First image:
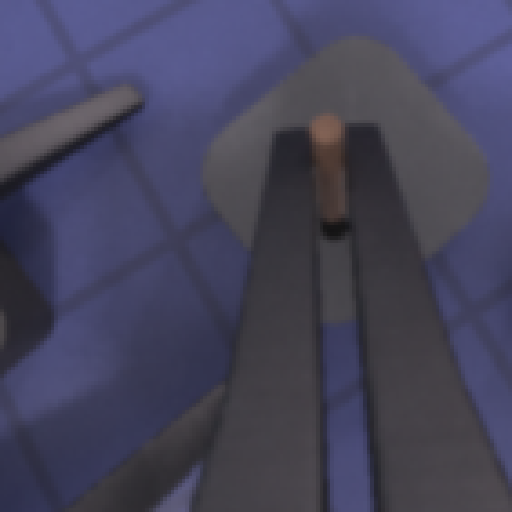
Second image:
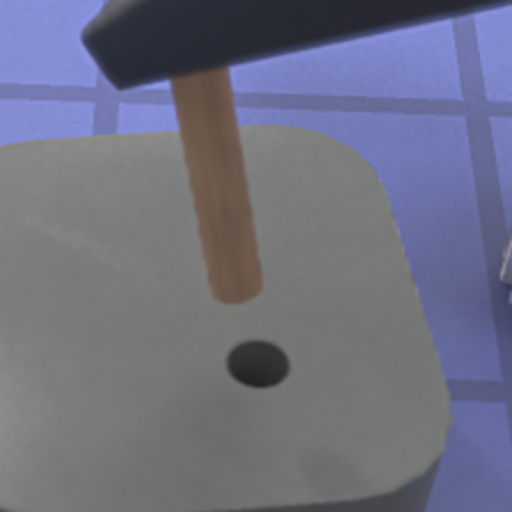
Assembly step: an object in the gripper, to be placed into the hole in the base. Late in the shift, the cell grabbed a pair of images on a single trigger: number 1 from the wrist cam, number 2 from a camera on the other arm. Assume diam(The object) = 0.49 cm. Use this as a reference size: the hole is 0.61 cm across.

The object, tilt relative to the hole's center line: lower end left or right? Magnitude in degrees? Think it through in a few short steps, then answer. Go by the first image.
Lower end at (331, 208)
30 mm back along its center line: (328, 153)
If it were straight, that would be at (330, 197)
The difference has a component of 2.4 px left
At about 6.09 px/mm, that's 2.4 / 6.09 = 0.4 mm
Its rear end leans asin(0.4 / 30) = 1° that way, so its lower end points right
Answer: Right, 1 deg

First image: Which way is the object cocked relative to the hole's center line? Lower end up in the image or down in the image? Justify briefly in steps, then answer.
Lower end at (331, 208)
30 mm back along its center line: (328, 153)
If it were straight, that would be at (330, 197)
The difference has a component of 44.4 px up in the image
At about 6.11 px/mm, that's 44.4 / 6.11 = 7.3 mm
Its rear end leans asin(7.3 / 30) = 14° that way, so its lower end points down in the image
Answer: Down

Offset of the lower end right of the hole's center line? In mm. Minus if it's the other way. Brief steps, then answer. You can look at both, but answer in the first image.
Lower end at (331, 208), hole at (333, 226)
Gap along the axis ≈ 8.9 mm
Pushed straight in, it lands at (332, 211)
Its miss has a component of 1.5 px left
Scale that way ≈ 4.87 px/mm
Offset = 1.5 / 4.87 = 0.3 mm
Answer: -0.3

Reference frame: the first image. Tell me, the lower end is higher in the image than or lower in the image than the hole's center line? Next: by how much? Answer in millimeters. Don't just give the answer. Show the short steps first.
Lower end at (331, 208), hole at (333, 226)
Gap along the axis ≈ 8.9 mm
Pushed straight in, it lands at (332, 211)
Its miss has a component of 15.2 px up in the image
Scale that way ≈ 4.95 px/mm
Offset = 15.2 / 4.95 = 3.1 mm
Answer: Higher, 3.1 mm

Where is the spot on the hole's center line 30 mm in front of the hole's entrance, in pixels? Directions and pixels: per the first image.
(332, 219)

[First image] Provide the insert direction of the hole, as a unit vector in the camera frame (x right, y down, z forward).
[0.00, 0.23, 0.97]

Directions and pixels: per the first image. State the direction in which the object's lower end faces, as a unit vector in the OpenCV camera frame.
[0.01, 0.46, 0.89]

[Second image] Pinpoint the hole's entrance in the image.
(258, 362)

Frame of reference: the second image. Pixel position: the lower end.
(236, 286)

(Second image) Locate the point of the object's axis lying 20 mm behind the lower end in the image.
(203, 100)

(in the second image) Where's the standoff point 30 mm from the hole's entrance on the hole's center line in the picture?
(293, 116)

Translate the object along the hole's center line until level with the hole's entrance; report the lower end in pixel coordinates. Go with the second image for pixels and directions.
(229, 350)
